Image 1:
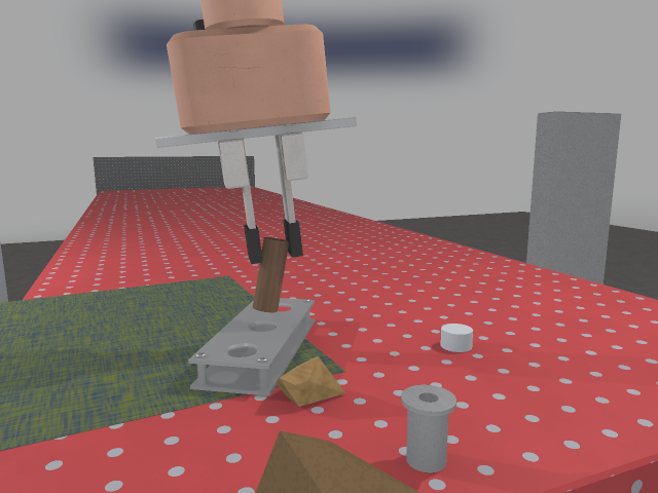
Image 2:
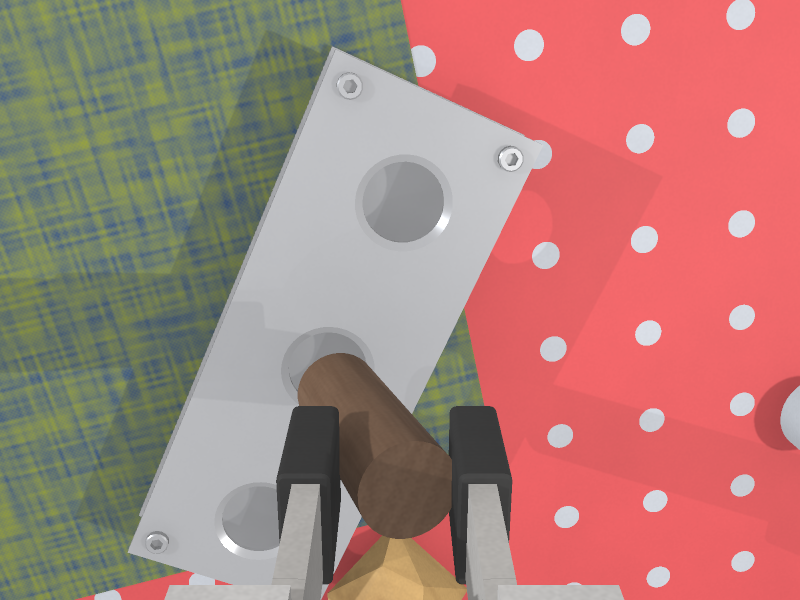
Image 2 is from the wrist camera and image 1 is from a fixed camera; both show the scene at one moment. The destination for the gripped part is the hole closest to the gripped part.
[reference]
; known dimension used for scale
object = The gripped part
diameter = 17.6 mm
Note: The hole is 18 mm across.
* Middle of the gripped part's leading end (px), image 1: (265, 309)
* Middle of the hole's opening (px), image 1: (263, 326)
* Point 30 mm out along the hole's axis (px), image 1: (262, 284)
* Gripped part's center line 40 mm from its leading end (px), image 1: (274, 252)
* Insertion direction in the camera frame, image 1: [0.00, 0.98, 0.19]
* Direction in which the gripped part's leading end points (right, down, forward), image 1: [-0.17, 0.98, 0.08]
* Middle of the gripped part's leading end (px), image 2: (337, 391)
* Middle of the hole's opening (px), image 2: (328, 370)
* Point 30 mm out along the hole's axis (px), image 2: (333, 429)
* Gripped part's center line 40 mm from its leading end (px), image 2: (392, 467)
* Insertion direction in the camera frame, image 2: [-0.11, -0.32, 0.94]
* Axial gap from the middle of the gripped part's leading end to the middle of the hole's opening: 12.2 mm
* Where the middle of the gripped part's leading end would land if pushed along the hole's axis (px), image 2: (334, 370)
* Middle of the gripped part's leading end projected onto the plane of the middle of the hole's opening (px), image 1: (265, 325)
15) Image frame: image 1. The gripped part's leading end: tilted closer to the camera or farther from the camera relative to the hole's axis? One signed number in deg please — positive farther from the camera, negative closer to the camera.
-5
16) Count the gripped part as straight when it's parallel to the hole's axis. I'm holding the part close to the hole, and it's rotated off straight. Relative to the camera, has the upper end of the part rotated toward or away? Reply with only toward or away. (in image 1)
away
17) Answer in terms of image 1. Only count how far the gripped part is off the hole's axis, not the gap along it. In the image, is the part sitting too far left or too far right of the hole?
Right
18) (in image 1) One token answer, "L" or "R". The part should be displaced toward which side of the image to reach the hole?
L
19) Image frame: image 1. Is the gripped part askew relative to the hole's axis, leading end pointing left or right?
Left
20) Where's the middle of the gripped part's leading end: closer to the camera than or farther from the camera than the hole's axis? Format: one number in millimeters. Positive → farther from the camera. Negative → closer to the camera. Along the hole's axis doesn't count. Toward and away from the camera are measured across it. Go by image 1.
+0.3
